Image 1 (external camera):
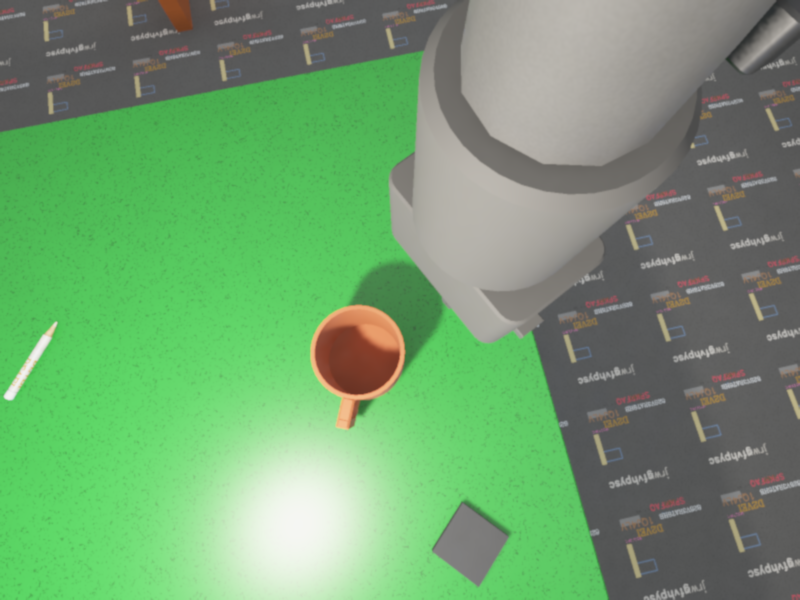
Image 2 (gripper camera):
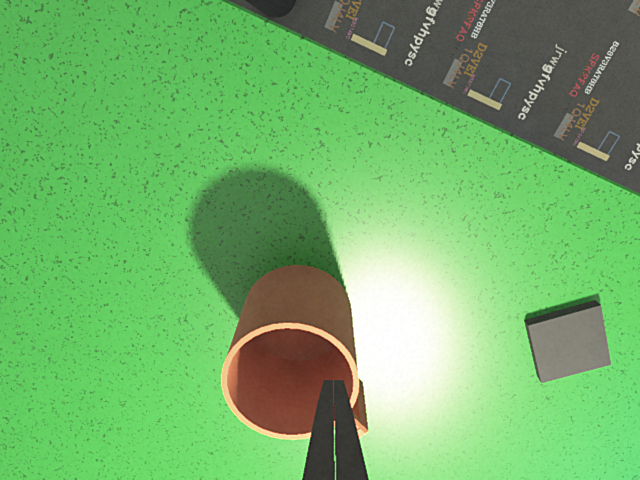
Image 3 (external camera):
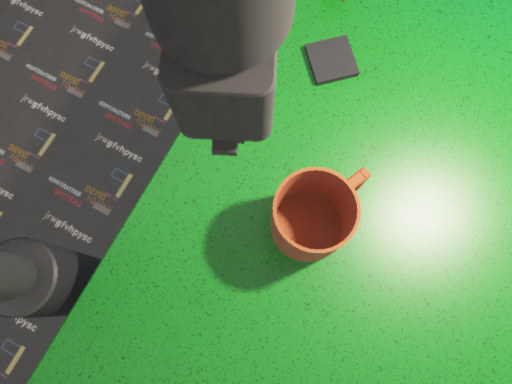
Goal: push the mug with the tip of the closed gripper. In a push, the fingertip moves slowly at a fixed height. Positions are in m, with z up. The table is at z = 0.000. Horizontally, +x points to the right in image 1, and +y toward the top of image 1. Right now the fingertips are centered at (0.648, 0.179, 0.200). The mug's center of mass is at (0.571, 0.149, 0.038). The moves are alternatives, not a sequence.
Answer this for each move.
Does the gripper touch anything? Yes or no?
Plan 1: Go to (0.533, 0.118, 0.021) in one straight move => Yes
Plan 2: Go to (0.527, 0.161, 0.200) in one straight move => No
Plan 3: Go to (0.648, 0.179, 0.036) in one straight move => No
